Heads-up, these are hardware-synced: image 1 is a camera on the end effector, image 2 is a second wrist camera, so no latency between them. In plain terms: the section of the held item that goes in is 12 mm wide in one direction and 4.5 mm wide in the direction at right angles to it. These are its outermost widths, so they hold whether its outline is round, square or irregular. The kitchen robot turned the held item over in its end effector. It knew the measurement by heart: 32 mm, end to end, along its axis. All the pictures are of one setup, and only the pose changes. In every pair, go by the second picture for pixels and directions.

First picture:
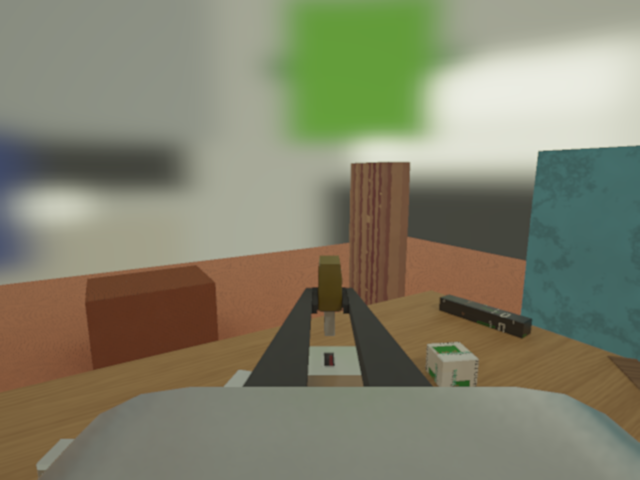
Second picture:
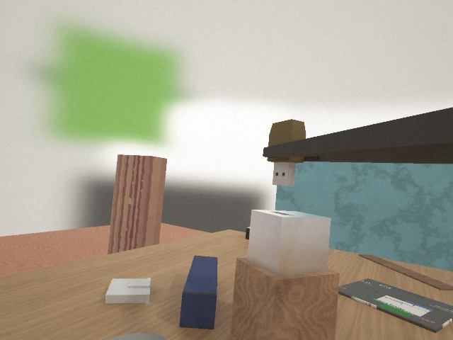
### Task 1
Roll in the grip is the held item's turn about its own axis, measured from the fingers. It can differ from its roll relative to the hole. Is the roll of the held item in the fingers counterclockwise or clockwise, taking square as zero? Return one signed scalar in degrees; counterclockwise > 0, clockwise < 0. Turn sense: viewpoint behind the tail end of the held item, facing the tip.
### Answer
0.0
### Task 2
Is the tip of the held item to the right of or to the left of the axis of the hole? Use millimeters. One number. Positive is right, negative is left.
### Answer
0
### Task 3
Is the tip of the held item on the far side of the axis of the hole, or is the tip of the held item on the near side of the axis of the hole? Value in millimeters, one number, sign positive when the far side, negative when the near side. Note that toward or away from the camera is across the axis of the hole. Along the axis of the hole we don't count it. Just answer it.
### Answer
0
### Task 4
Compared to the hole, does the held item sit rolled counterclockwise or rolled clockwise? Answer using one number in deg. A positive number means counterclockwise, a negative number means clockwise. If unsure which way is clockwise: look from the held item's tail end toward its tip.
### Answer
0.0
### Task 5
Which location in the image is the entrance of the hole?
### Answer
(280, 213)

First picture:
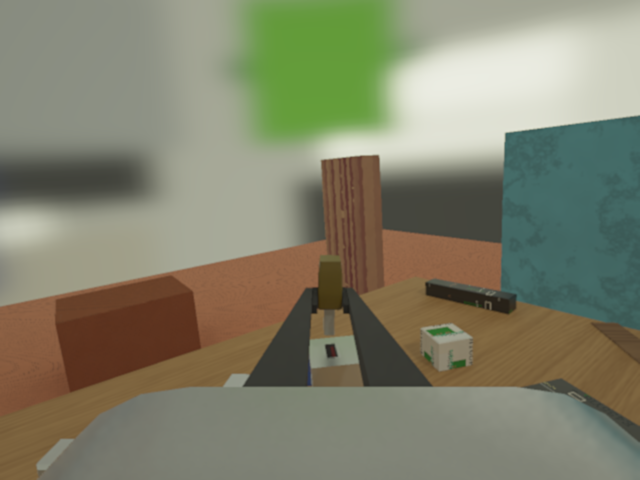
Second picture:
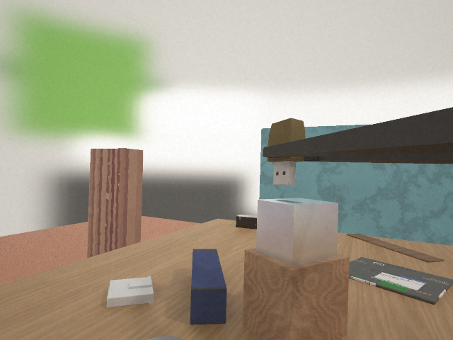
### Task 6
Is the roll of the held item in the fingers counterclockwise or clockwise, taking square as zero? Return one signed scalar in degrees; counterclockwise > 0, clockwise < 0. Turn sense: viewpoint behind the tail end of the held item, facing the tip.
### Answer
-0.1
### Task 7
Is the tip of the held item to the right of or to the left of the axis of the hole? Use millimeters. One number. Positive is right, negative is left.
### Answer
-3
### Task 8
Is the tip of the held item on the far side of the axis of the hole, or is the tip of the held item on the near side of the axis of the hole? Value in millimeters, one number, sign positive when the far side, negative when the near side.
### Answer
2
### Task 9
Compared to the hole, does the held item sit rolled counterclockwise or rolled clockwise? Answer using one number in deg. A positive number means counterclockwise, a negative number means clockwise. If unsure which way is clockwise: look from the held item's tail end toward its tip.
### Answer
-4.7
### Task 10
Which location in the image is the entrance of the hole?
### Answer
(288, 201)
